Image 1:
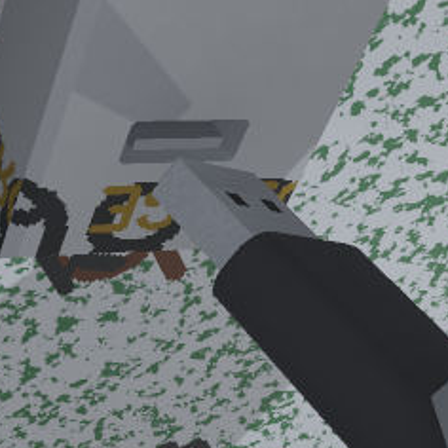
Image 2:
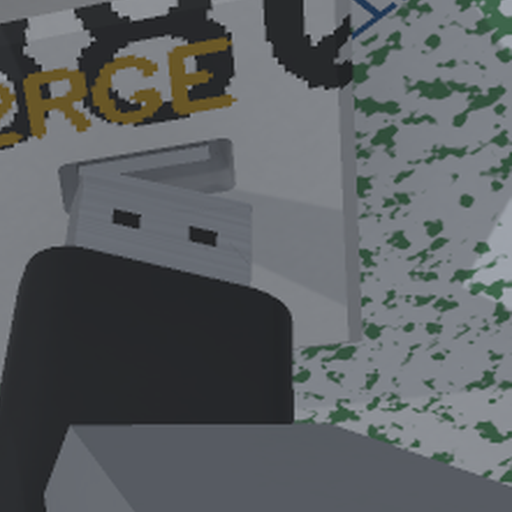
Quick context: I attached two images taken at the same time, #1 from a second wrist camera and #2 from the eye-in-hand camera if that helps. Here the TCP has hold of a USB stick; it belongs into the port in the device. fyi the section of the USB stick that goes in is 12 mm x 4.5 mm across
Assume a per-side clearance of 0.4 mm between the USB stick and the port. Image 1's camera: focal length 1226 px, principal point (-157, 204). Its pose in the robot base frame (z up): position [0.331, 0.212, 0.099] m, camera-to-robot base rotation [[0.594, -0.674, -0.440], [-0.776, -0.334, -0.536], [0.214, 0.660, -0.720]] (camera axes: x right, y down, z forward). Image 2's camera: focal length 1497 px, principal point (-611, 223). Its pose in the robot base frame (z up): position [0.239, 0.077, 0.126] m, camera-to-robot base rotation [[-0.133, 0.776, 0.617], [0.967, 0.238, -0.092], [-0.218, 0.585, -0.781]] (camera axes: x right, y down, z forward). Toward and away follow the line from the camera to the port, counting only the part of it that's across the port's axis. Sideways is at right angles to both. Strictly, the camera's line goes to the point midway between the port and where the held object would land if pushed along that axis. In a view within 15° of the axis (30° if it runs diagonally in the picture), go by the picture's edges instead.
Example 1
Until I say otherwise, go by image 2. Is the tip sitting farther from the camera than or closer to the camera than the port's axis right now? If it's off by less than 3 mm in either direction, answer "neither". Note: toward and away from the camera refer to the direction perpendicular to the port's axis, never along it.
neither

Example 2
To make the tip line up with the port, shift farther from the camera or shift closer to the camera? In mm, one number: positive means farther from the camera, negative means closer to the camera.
0.8

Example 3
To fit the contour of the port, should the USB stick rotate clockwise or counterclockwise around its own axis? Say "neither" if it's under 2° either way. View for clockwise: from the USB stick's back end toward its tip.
Counterclockwise

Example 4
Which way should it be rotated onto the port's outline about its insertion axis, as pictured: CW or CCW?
CCW
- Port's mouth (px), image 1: (184, 141)
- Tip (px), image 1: (202, 182)
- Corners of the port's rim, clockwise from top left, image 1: (133, 121), (251, 119), (232, 161), (117, 164)
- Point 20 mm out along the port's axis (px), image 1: (281, 286)
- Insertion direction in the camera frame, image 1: [-0.21, -0.66, 0.72]
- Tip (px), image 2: (158, 205)
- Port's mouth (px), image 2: (145, 177)
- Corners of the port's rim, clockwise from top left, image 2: (57, 165), (231, 136), (236, 189), (65, 216)
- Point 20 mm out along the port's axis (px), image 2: (195, 334)
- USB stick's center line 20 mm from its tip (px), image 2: (143, 376)
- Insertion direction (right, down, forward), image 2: [0.22, -0.58, 0.78]
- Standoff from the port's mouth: 5.2 mm
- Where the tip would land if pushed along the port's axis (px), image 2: (147, 168)
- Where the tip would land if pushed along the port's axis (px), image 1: (180, 148)

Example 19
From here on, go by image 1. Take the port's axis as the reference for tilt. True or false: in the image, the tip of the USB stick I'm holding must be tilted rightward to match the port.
True

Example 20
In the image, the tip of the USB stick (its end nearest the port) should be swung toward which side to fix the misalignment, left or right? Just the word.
right

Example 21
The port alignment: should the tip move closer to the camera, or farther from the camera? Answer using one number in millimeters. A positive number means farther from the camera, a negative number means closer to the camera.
-0.5
